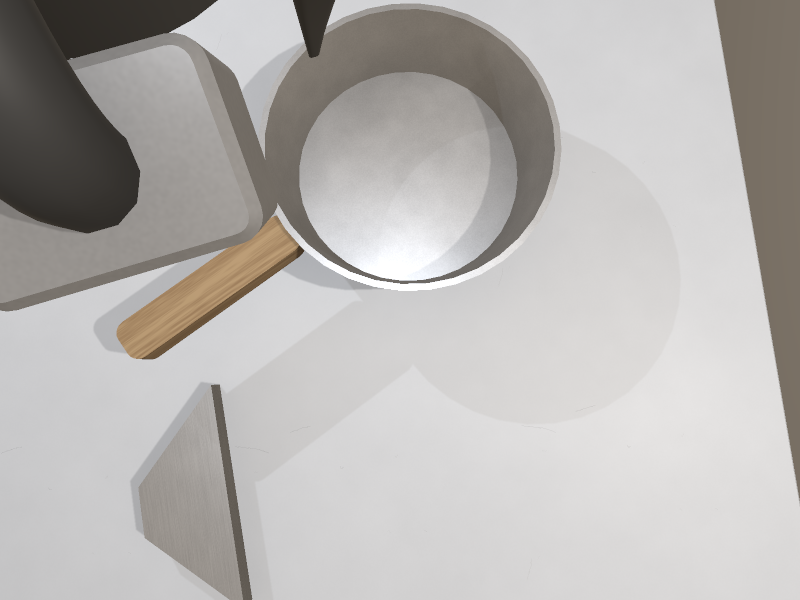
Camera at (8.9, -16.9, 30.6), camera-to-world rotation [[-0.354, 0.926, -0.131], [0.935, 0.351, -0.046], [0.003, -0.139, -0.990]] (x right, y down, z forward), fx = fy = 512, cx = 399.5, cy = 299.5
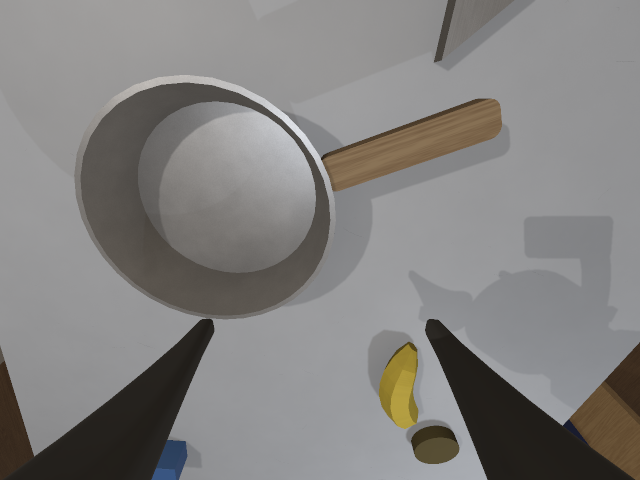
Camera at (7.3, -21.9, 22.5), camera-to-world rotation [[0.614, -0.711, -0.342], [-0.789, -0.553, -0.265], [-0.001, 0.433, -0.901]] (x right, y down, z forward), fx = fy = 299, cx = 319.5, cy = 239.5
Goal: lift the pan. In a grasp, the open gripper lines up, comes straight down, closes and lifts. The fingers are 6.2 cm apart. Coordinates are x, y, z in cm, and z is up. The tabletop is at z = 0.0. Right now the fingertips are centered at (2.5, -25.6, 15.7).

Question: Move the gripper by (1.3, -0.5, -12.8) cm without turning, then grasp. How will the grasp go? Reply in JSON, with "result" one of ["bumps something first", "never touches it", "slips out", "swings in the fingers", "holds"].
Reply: {"result": "slips out"}

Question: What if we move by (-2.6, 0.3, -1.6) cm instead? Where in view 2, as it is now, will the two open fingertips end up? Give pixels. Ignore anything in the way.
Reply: (185, 335) and (353, 335)

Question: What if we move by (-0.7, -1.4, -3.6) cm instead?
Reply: (262, 291) and (409, 291)
